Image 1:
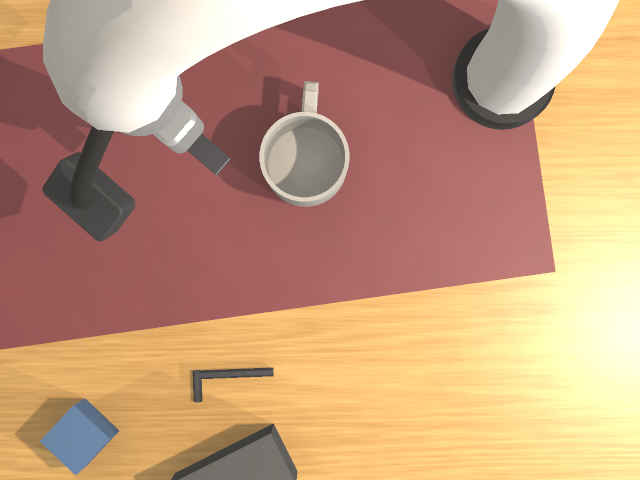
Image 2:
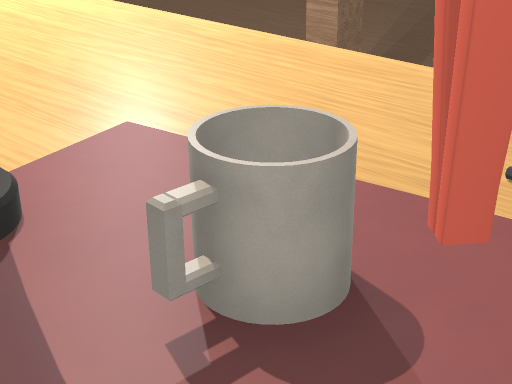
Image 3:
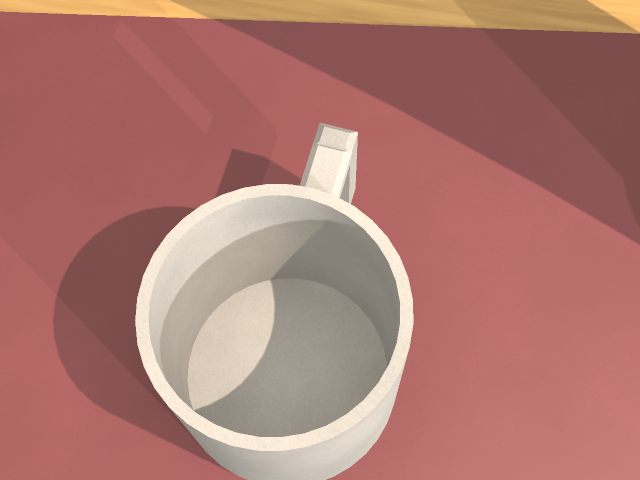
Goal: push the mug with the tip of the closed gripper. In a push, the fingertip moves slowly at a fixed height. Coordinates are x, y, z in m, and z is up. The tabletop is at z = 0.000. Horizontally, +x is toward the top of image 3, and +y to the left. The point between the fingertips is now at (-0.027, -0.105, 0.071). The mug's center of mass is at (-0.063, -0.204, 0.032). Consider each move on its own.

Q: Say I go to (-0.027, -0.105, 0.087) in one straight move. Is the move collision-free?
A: Yes

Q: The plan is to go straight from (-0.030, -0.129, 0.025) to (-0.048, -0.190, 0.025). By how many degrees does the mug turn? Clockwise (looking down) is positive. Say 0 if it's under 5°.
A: 15

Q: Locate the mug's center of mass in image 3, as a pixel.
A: (288, 333)

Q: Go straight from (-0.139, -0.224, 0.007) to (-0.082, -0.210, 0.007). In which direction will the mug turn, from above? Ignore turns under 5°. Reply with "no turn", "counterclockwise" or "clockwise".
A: no turn

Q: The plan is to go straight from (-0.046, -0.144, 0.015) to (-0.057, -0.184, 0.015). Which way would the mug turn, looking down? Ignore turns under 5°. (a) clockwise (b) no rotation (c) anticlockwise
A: b

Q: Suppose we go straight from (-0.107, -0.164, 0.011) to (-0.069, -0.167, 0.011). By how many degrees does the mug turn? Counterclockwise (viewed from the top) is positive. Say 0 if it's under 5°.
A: -19

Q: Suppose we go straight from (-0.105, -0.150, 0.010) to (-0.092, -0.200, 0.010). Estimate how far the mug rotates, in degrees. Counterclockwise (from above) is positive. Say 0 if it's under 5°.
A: 20

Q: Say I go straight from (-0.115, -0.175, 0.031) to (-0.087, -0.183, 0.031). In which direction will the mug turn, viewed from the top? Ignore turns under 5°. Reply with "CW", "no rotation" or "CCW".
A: CW

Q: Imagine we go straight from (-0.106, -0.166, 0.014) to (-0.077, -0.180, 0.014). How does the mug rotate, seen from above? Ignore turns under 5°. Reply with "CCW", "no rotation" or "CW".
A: CW

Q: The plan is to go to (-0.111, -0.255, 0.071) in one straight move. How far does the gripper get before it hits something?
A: About 0.060 m
